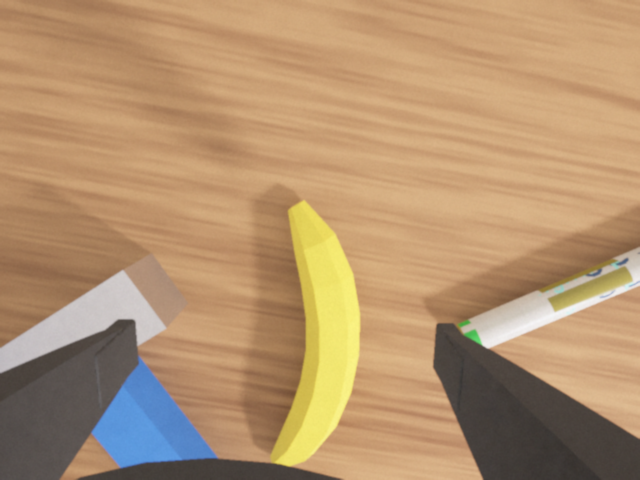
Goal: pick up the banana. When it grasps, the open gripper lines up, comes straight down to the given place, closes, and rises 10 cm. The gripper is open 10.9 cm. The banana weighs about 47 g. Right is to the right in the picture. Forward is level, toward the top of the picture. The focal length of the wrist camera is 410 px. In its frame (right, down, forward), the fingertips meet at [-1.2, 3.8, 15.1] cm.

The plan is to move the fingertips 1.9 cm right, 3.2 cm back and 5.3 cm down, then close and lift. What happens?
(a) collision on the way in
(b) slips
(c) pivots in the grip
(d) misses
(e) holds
e
